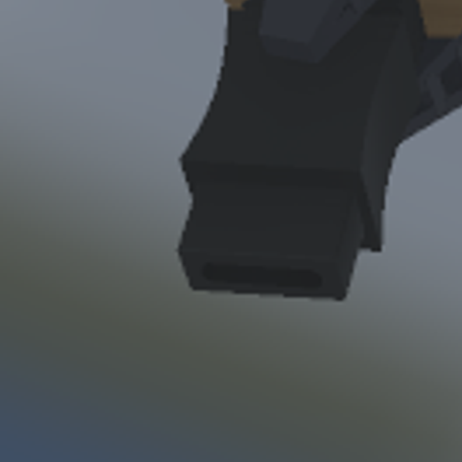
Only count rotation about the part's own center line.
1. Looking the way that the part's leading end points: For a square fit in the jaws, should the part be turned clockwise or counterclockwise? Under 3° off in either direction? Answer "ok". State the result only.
Clockwise
